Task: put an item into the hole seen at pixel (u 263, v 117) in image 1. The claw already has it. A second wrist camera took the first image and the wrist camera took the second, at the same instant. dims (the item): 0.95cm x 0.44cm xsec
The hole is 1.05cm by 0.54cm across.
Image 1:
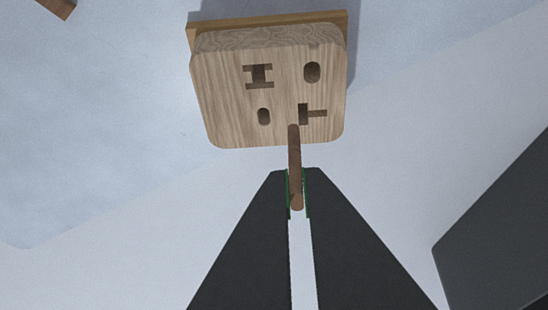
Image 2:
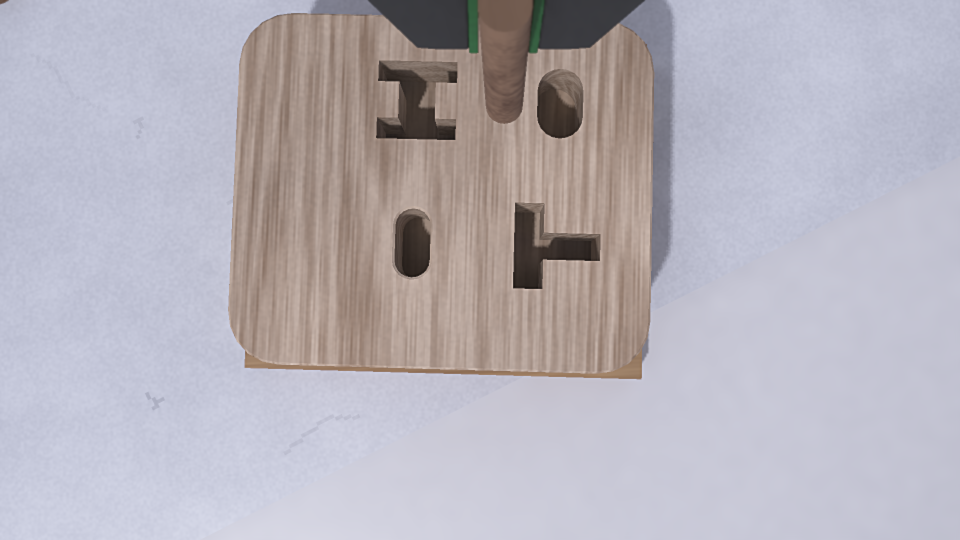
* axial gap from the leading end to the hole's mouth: 29.3 mm
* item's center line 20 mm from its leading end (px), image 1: (295,174)
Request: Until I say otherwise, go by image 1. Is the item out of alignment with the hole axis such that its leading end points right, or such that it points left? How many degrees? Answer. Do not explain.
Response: 1 degree right
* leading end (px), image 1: (293,133)
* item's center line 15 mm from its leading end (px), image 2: (504,42)
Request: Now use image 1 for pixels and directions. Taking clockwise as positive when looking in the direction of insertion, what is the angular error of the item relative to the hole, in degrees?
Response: -2°
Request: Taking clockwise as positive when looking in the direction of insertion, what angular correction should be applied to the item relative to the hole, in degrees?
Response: 2°
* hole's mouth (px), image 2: (412,242)
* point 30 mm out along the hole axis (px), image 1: (263,166)
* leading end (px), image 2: (504,83)
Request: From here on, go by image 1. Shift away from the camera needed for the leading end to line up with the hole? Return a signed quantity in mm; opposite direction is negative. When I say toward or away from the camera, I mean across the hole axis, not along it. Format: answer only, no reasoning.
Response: 17.1
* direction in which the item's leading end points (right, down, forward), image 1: [0.01, -0.73, 0.69]
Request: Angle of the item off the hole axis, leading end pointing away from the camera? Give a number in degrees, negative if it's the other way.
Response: 0
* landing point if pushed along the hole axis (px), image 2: (500,138)
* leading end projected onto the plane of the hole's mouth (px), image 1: (290,85)
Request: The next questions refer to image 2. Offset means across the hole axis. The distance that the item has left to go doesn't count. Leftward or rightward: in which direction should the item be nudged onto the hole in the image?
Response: Leftward
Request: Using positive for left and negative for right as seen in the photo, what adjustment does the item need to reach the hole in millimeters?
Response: +13.4 mm
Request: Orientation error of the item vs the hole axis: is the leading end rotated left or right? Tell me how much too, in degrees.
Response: 1 degree right
